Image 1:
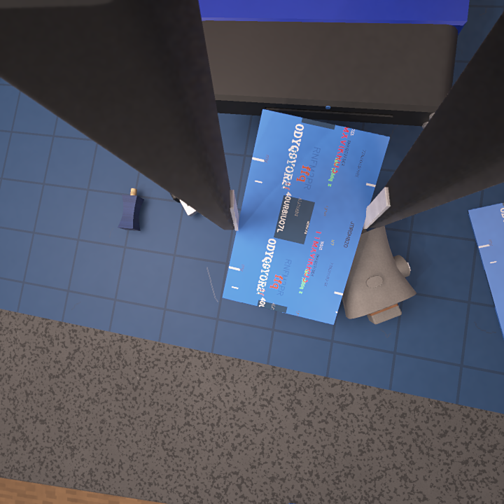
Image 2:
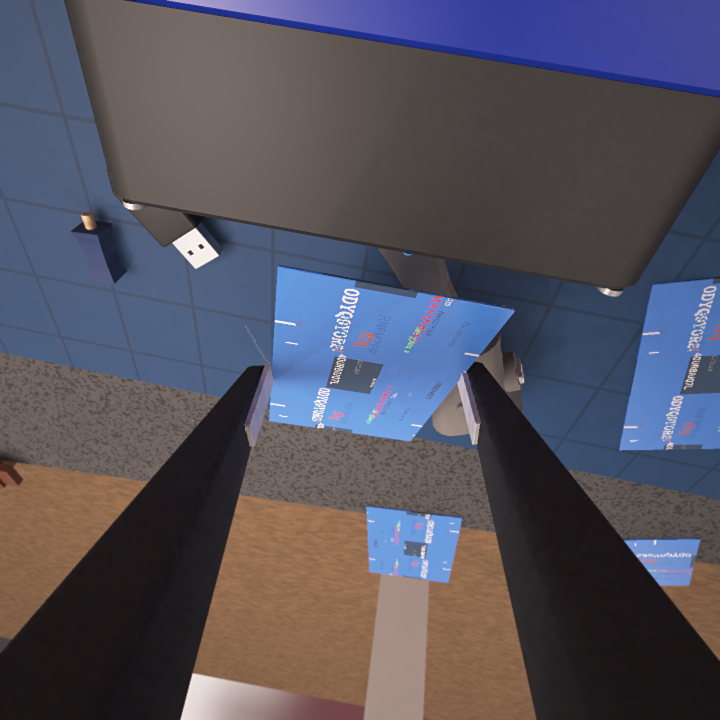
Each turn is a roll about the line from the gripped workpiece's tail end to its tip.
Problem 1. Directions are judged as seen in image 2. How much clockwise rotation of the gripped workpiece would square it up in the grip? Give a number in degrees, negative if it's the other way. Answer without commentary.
-4.0
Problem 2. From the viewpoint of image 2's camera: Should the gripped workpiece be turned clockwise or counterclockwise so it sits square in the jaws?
Counterclockwise
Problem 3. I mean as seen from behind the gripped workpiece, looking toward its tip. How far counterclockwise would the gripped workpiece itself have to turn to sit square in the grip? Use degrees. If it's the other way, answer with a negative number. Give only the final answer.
-4.0
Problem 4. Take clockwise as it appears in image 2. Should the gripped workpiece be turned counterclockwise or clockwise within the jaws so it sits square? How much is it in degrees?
4.0° counterclockwise
